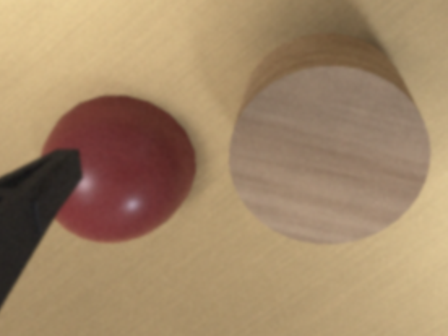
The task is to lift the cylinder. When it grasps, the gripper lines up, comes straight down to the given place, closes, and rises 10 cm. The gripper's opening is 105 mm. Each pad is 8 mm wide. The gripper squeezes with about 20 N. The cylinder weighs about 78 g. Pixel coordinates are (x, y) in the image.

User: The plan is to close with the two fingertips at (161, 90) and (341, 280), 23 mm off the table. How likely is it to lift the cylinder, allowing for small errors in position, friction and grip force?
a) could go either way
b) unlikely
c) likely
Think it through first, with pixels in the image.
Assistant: Way in: clear.
The fingers overlap it by 12 mm from their tips.
They only catch its edge, so the first finger pushes it aside.
Answer: b
